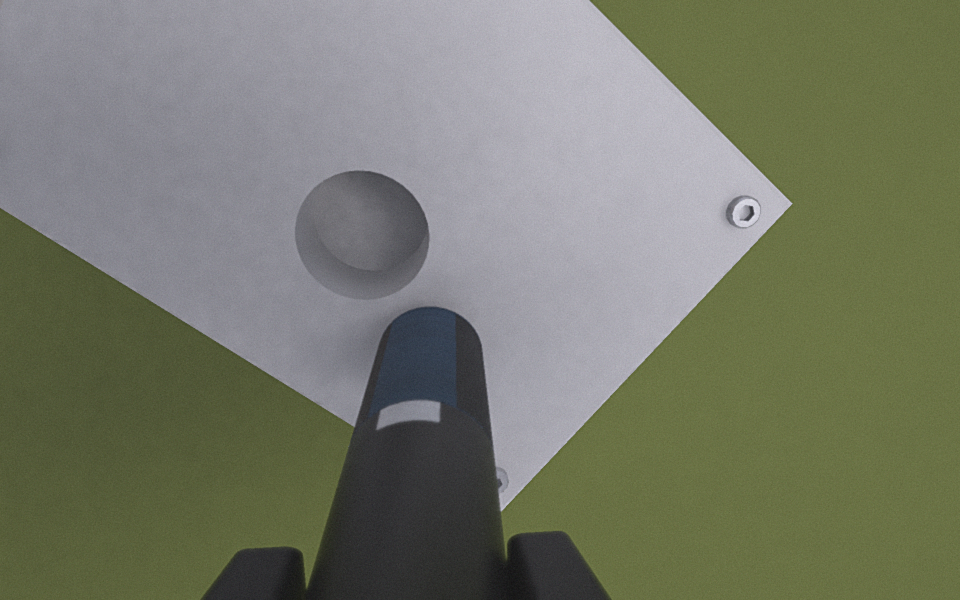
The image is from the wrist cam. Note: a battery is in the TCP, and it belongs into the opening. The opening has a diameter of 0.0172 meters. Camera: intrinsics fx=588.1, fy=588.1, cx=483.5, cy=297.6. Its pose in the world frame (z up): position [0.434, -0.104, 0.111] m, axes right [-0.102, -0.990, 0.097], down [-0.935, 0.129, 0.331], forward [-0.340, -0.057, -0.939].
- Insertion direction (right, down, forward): [-0.10, -0.33, 0.94]
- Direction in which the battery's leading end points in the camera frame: [-0.05, -0.33, 0.94]
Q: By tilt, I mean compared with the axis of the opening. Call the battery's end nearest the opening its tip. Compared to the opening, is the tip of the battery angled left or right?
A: Right.
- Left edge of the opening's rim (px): (295, 228)
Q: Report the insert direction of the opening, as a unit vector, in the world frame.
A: [0.00, 0.00, -1.00]
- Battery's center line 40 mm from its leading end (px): (411, 583)
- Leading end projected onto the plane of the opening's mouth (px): (430, 348)
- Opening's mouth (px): (363, 237)
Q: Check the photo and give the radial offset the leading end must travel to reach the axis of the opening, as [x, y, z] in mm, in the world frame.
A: [16.9, 6.6, 0.0]
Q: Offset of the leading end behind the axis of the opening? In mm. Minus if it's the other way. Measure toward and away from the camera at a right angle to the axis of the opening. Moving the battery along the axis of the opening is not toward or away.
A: 15
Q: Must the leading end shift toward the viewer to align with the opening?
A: Yes
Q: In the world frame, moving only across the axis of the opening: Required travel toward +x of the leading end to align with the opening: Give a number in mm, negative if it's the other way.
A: 17
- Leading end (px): (430, 354)
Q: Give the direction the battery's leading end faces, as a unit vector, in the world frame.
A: [-0.01, -0.05, -1.00]
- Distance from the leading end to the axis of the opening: 18 mm
